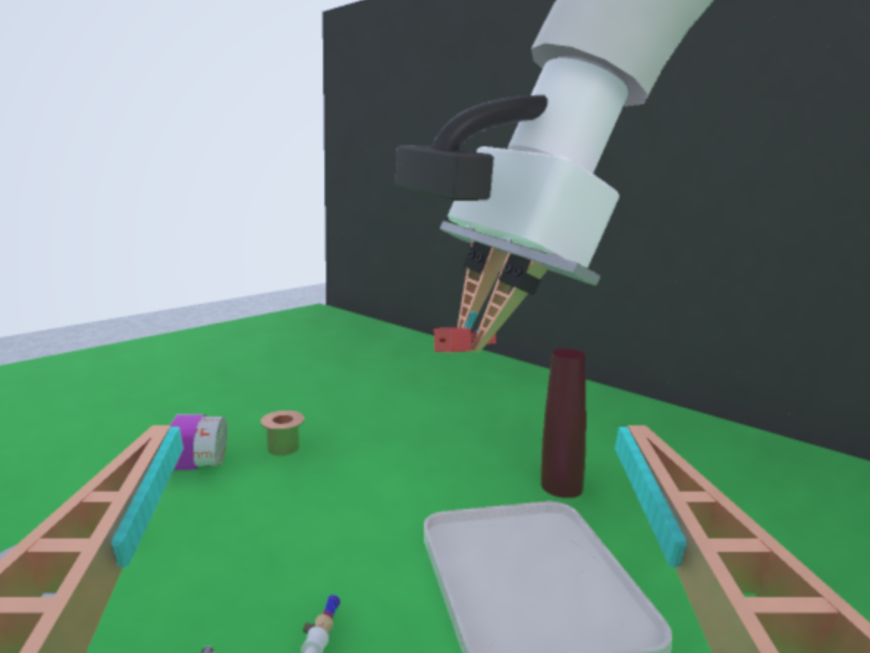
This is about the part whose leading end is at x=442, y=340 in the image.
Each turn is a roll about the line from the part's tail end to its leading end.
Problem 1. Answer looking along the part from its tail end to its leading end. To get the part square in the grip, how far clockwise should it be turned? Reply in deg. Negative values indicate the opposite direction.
-20
